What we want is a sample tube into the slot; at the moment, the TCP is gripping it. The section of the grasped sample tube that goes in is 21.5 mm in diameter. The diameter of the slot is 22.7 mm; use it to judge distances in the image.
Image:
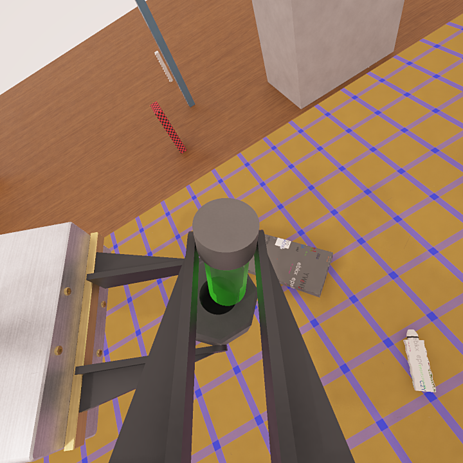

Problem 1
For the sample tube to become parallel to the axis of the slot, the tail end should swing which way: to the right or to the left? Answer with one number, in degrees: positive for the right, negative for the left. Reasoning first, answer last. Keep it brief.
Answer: Tip at [227, 288]
50 mm back along its center line: [226, 243]
If it were straight, that would be at [228, 255]
The difference has a component of 2.5 px to the left
At about 2.36 px/mm, that's 2.5 / 2.36 = 1.1 mm
Its tail end leans asin(1.1 / 50) = 1° that way, so its tip points to the right
So: 1

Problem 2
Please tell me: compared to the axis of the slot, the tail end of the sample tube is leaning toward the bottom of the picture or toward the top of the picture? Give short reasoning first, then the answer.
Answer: Tip at [227, 288]
50 mm back along its center line: [226, 243]
If it were straight, that would be at [228, 255]
The difference has a component of 12.4 px toward the top of the picture
At about 2.16 px/mm, that's 12.4 / 2.16 = 5.7 mm
Its tail end leans asin(5.7 / 50) = 7° that way, so its tip points toward the bottom of the picture
So: up

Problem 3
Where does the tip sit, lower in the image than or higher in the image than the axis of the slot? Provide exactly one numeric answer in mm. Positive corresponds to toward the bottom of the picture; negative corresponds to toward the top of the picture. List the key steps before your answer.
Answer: Tip at [227, 288], slot at [218, 294]
Gap along the axis ≈ 3.7 mm
Pushed straight in, it lands at [227, 290]
Its miss has a component of 5.0 px toward the top of the picture
Scale that way ≈ 1.67 px/mm
Offset = 5.0 / 1.67 = 3.0 mm
So: -3.0
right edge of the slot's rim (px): [237, 295]
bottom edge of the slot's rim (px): [218, 314]
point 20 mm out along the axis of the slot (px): [217, 285]
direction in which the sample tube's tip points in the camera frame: [0.00, 0.56, 0.83]
